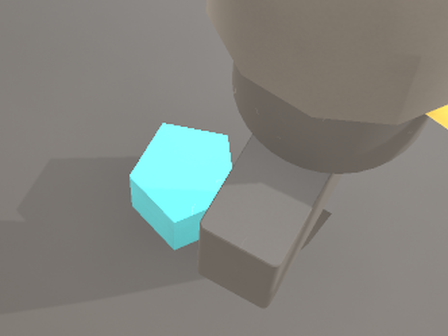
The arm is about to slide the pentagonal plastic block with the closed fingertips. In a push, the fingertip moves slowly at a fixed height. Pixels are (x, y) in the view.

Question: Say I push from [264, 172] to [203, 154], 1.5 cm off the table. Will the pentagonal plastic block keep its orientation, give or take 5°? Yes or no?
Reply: No
